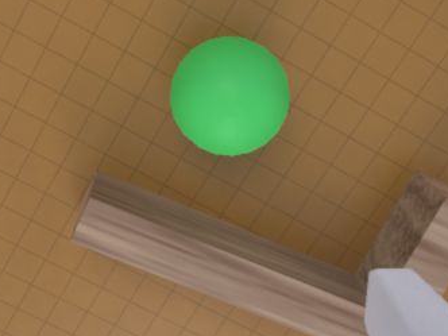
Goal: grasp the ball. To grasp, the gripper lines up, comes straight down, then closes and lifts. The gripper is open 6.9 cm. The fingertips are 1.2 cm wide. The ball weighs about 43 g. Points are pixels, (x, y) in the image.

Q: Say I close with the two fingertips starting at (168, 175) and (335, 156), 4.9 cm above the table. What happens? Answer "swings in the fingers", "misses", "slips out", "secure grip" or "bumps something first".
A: misses
